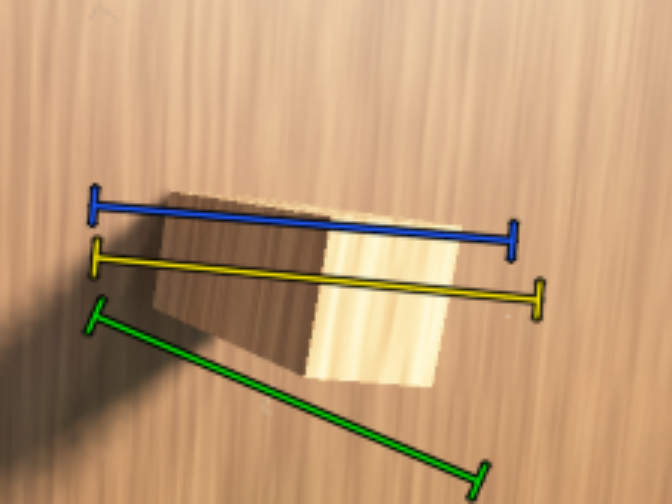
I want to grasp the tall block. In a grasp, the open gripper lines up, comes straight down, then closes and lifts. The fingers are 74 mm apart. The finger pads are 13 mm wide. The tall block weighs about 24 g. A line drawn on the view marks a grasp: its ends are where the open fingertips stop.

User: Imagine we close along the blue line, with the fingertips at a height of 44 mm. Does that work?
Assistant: Yes.
